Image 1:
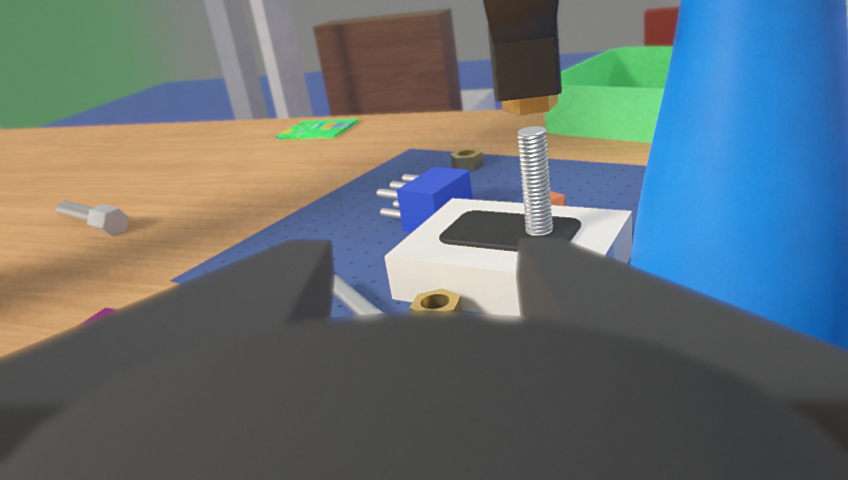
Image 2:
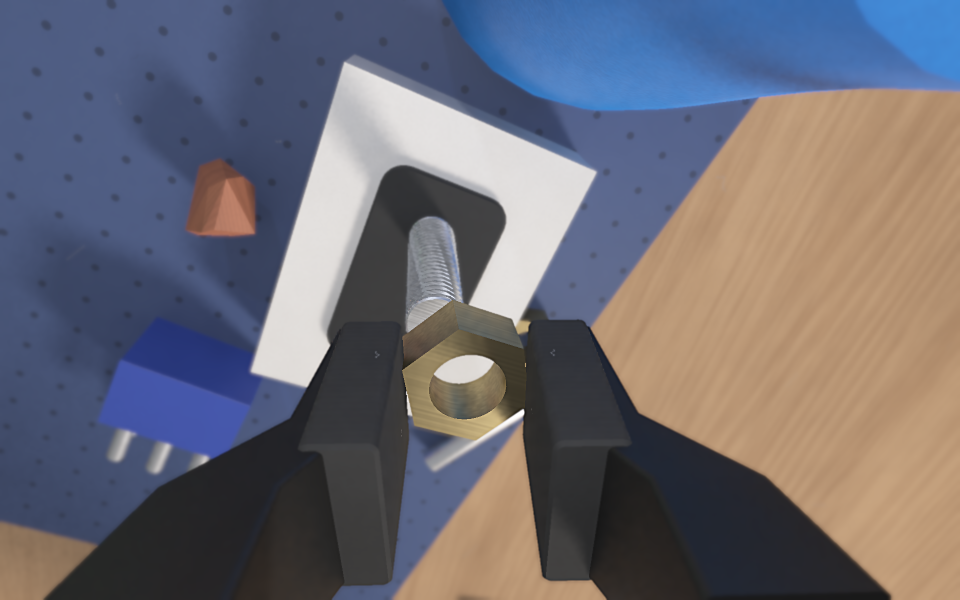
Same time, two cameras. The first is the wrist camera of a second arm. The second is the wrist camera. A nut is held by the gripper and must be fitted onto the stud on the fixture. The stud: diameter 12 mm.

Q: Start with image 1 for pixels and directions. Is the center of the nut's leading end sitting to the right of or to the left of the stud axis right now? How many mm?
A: 0 mm

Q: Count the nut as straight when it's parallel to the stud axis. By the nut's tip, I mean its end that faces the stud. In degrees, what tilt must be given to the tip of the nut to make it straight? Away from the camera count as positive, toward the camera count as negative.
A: -3°

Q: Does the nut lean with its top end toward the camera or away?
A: toward

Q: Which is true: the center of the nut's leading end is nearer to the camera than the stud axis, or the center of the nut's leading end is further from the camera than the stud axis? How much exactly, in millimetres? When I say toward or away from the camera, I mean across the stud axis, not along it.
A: nearer, 4 mm

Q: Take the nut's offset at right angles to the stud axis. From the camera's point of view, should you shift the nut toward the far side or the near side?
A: The far side
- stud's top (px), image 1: [531, 130]
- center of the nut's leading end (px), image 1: [530, 107]
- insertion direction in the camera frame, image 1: [0.14, 0.90, 0.41]
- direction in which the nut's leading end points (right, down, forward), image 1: [0.13, 0.88, 0.46]
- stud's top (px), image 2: [435, 324]
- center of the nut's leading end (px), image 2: [461, 354]
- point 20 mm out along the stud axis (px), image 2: [438, 386]
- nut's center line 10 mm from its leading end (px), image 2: [467, 387]
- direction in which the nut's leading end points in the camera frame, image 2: [-0.14, -0.45, 0.88]
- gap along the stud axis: 11 mm
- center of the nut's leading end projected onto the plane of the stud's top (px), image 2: [457, 322]
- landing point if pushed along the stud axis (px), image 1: [532, 133]
